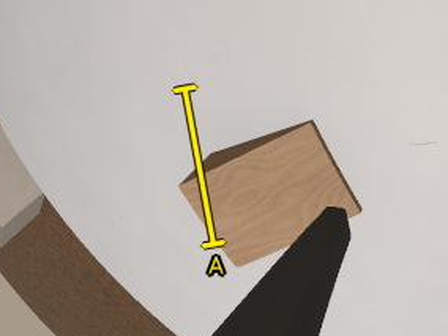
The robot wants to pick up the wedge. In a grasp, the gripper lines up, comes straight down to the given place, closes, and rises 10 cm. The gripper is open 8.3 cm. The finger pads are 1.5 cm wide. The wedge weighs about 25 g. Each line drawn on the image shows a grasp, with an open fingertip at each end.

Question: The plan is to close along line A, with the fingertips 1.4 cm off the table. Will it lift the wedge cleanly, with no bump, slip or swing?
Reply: No.
